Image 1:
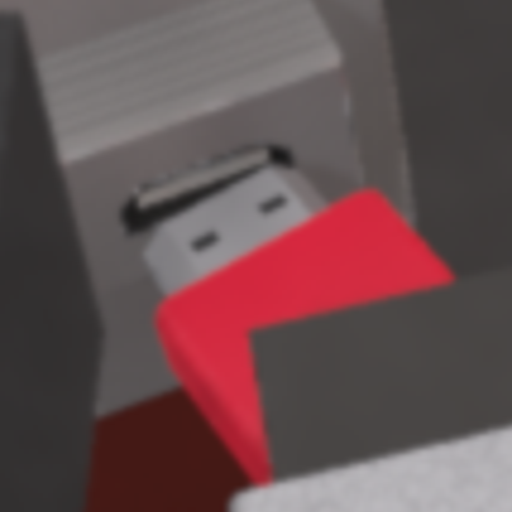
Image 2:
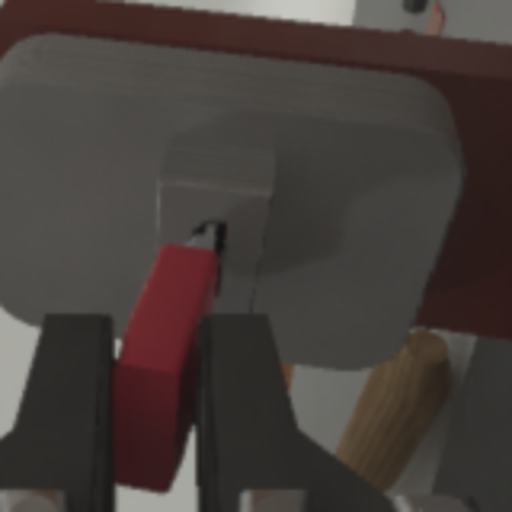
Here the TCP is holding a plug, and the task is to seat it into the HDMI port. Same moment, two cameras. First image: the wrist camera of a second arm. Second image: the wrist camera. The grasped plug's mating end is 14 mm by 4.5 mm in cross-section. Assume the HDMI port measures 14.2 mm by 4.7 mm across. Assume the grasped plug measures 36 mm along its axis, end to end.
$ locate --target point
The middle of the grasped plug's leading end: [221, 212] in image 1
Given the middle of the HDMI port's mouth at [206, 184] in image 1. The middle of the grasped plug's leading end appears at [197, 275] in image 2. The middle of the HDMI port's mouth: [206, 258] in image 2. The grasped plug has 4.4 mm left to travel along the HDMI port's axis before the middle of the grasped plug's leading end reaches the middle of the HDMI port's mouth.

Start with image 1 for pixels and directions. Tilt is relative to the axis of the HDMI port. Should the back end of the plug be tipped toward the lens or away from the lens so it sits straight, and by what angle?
Away from the lens, 3°

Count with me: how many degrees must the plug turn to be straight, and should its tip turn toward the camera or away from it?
3 degrees, toward the camera.

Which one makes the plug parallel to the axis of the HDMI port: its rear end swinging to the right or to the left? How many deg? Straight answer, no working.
10° left

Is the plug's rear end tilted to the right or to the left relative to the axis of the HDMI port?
right

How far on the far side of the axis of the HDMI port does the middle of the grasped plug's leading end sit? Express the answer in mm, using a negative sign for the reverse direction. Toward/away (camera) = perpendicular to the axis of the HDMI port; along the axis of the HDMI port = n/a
-1

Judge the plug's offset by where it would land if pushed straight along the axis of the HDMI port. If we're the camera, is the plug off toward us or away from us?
toward us
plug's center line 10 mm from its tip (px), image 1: [279, 284]
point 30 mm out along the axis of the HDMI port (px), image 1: [333, 456]
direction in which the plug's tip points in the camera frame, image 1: [-0.53, -0.48, 0.70]
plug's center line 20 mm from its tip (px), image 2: [170, 352]
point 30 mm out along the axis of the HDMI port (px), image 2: [184, 406]
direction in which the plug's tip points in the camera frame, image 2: [0.21, -0.51, 0.84]
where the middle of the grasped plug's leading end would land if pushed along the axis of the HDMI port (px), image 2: [200, 257]
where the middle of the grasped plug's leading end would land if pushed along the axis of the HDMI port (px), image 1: [204, 176]

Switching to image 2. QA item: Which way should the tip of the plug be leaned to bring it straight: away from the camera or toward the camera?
The tip should be leaned 9° toward the camera.

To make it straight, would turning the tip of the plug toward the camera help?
Yes
